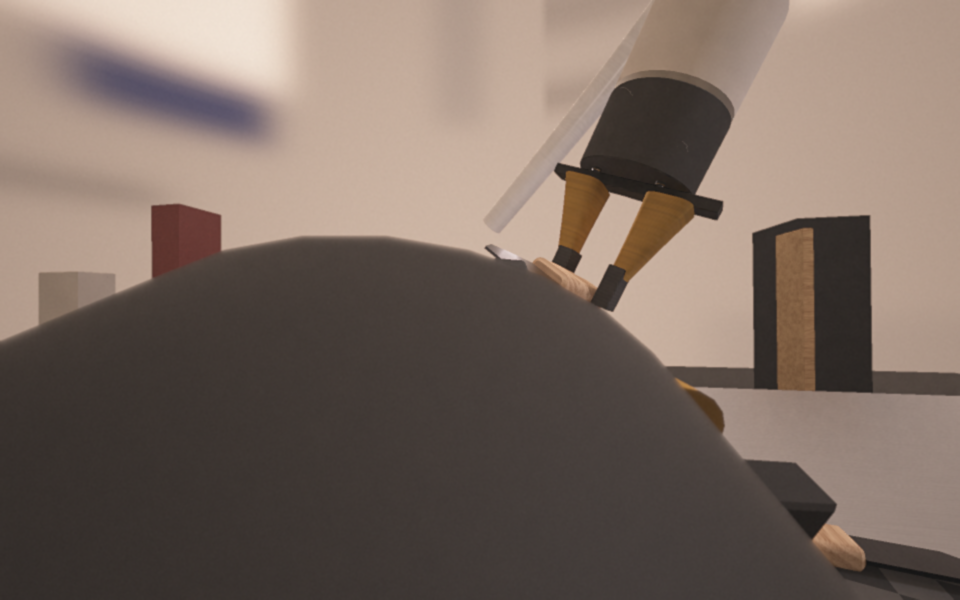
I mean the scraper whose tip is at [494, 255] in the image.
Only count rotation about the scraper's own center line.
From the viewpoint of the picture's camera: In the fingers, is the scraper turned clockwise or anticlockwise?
clockwise
